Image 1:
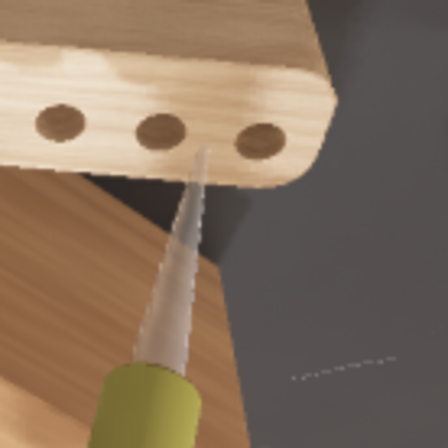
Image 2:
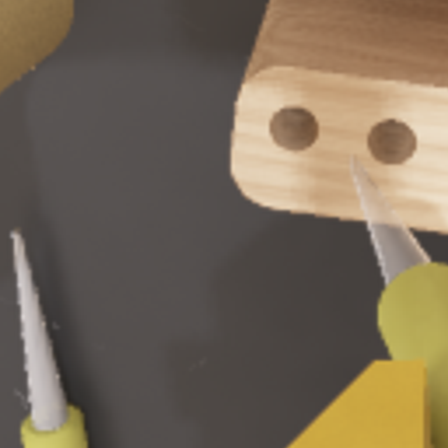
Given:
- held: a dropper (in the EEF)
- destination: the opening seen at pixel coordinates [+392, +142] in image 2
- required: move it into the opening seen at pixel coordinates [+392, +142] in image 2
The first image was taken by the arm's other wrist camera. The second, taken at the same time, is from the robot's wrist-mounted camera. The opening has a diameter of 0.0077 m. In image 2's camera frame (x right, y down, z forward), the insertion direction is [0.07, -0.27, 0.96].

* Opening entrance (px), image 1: (160, 132)

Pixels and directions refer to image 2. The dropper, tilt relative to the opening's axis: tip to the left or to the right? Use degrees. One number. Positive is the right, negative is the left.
-14.9

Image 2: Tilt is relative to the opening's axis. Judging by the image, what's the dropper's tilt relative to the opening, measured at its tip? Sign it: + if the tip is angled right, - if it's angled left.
-14.9°
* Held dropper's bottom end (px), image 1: (204, 147)
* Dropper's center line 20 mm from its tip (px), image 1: (182, 250)
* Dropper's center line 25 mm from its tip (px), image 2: (391, 237)
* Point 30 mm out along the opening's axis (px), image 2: (385, 247)
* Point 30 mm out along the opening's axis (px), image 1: (183, 287)
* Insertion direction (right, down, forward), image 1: [0.03, -0.65, 0.76]

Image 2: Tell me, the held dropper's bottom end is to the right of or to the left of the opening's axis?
Left

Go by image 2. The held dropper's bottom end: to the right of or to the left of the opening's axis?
Left
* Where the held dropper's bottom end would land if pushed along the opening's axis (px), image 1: (200, 128)
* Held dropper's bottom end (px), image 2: (352, 159)

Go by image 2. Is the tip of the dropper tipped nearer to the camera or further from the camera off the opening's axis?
Further

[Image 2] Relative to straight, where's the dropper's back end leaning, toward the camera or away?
It's leaning toward the camera.
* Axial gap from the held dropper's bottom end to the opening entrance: 4.1 mm
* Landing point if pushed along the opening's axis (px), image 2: (354, 147)

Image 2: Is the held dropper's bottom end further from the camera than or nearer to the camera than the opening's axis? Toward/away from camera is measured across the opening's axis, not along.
Further

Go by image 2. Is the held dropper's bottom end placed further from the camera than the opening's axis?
Yes
